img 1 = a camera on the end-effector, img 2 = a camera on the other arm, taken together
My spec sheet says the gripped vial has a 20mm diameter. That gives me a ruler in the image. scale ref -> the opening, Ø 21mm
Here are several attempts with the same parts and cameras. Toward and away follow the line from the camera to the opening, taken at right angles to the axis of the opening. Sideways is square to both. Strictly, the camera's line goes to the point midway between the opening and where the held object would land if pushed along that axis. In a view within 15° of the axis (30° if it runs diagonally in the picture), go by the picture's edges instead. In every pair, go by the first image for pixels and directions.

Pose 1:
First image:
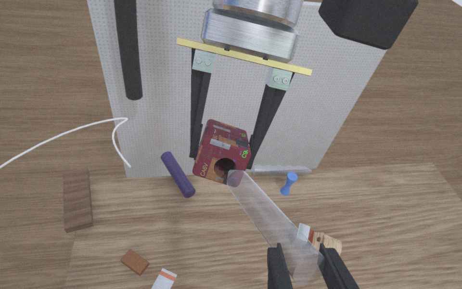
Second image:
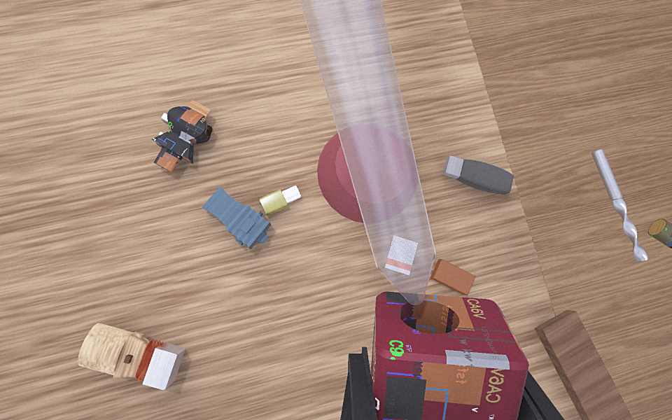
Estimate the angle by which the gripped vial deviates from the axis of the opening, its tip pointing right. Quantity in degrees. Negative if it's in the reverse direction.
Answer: -19
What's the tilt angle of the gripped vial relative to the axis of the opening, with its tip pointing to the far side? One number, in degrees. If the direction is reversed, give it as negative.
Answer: 1
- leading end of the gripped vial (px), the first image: [230, 172]
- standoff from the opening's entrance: 6 mm

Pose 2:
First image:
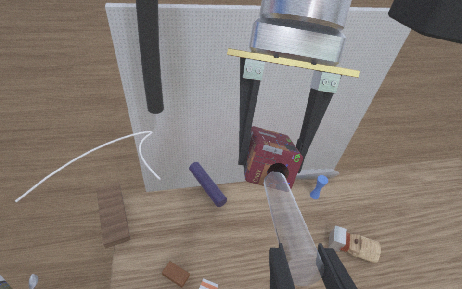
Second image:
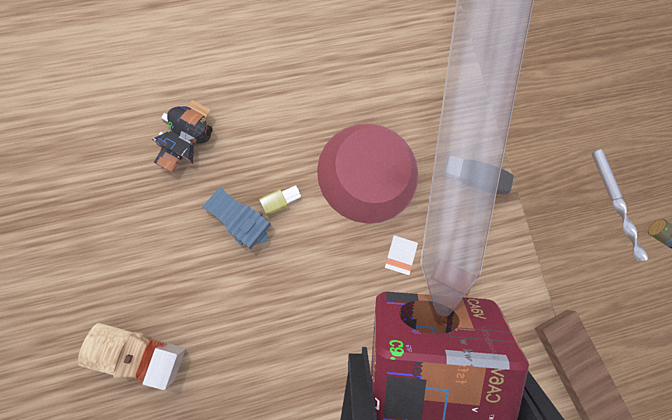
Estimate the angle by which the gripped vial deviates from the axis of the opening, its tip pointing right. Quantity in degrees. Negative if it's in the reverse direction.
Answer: 1
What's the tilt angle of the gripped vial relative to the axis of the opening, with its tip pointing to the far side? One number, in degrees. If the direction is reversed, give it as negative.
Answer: 2
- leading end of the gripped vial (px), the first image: [272, 174]
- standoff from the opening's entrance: 1 mm

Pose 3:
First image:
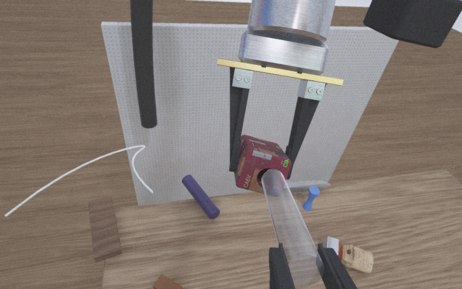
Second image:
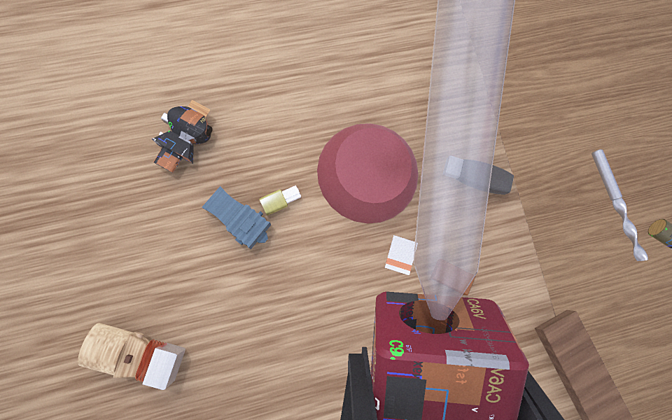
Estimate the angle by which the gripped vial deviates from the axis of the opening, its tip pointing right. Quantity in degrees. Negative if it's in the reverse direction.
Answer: 3
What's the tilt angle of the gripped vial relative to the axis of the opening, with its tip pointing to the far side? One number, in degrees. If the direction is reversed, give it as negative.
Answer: -3
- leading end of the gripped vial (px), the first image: [269, 171]
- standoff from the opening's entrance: 6 mm

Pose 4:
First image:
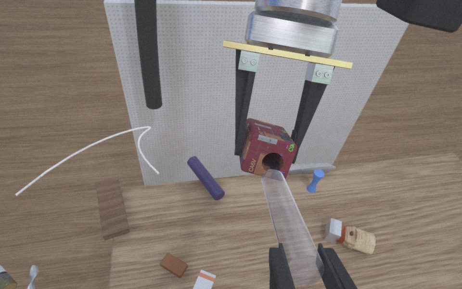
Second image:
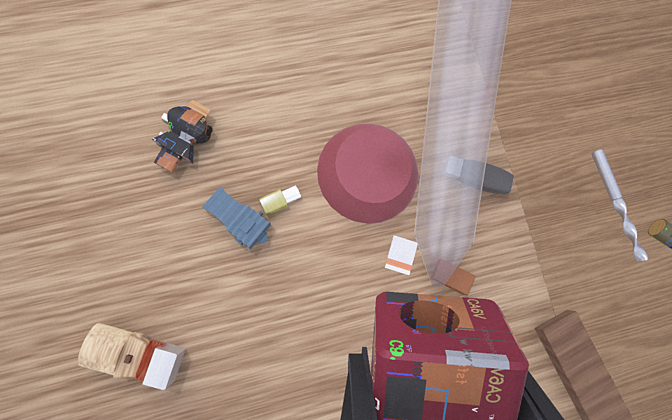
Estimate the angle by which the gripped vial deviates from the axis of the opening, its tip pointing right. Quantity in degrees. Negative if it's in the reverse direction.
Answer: 0
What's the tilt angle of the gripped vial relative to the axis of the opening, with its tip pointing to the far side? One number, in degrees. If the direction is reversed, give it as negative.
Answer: 0
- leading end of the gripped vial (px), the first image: [269, 171]
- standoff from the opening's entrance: 10 mm

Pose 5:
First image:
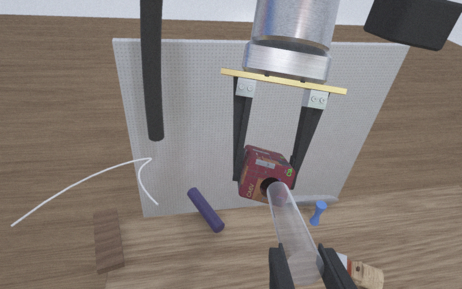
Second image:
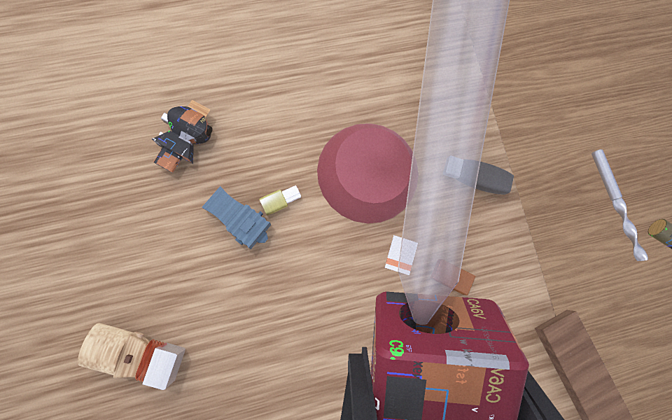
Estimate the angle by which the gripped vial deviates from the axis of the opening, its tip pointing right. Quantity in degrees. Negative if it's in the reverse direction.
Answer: 2
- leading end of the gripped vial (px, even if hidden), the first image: [275, 185]
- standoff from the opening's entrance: 0 mm

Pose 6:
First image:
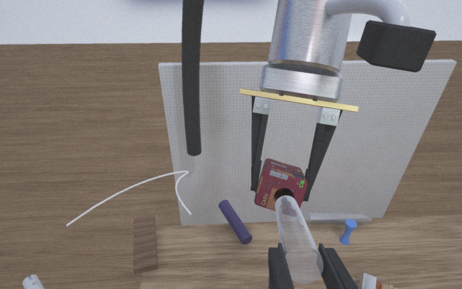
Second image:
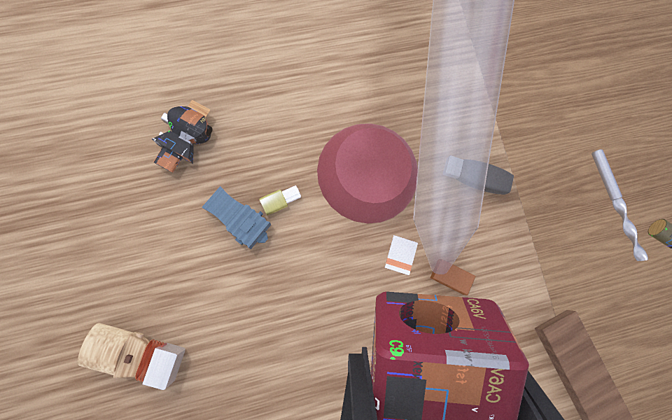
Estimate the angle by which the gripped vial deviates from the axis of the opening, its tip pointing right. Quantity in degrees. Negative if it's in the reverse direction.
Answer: -3
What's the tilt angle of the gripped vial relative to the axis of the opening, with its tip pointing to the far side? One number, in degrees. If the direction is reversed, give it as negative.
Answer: 4
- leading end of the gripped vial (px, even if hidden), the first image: [284, 201]
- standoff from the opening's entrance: 19 mm
